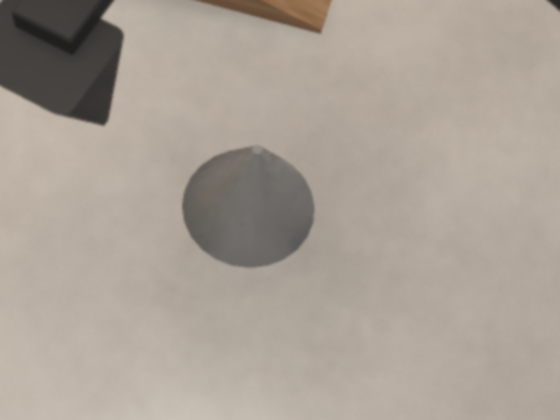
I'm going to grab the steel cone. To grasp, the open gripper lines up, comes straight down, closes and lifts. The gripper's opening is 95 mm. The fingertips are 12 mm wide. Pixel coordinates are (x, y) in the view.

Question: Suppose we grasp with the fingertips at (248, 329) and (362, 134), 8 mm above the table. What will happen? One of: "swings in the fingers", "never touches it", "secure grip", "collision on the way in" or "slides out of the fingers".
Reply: slides out of the fingers
